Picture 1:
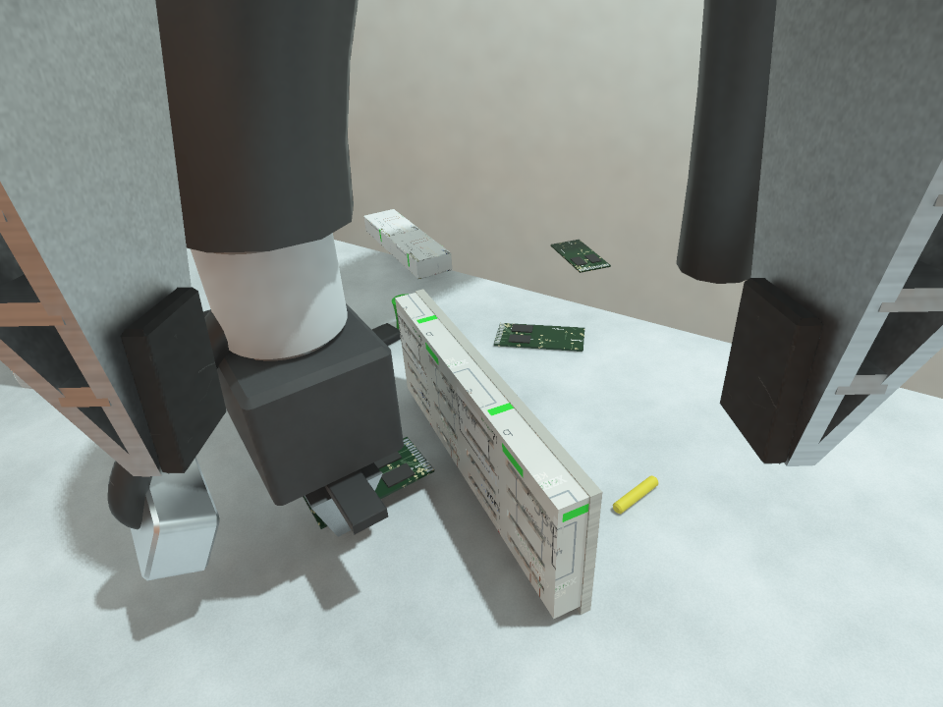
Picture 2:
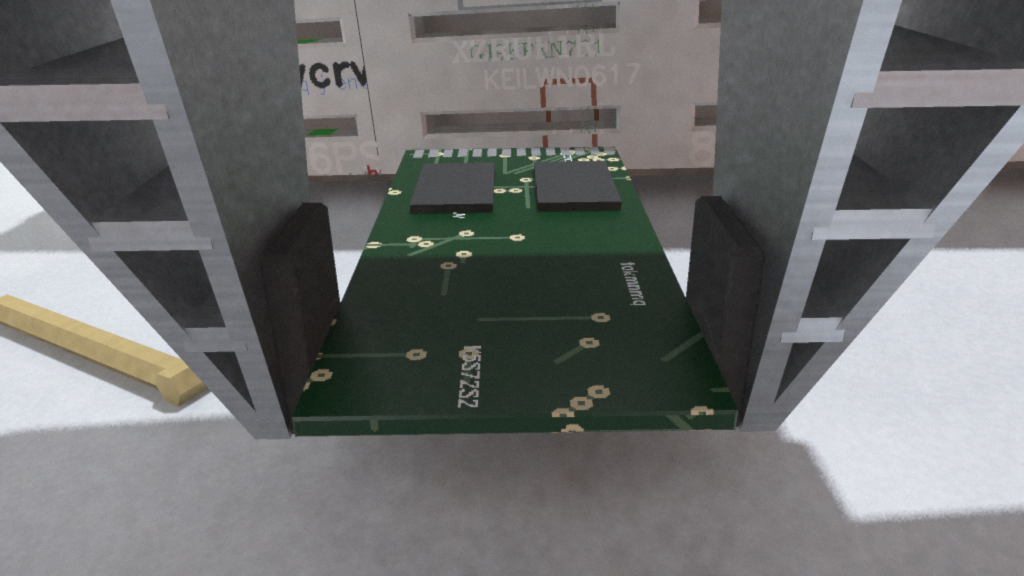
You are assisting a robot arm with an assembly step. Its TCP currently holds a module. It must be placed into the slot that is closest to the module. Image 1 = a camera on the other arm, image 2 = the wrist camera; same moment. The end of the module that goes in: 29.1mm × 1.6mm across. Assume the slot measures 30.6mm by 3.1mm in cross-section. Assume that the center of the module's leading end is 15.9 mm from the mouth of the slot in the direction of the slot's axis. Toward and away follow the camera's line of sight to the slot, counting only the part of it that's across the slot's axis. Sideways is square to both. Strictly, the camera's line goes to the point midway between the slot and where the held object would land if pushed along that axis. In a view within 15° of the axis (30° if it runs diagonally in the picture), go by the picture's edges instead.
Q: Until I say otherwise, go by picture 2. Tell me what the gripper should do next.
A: Tilt the module's rear end 8° left and 4° farther from the camera, pivoting on its tip. Turn it 3° counterclockwise, as seen from its rear end. Shift the module 1.1 mm left. Then slide it straight in.
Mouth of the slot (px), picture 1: (447, 442)
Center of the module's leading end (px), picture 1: (420, 453)
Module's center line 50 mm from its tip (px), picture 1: (332, 496)
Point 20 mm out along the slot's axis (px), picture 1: (412, 454)
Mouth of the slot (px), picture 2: (518, 122)
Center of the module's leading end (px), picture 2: (510, 153)
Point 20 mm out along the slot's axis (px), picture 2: (498, 159)
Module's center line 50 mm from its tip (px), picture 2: (513, 333)
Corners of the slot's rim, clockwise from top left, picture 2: (424, 115), (616, 109), (616, 129), (426, 134)
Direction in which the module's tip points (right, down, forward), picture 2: [-0.01, -0.45, 0.89]
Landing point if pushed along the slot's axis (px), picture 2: (525, 124)
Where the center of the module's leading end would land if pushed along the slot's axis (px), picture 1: (448, 443)
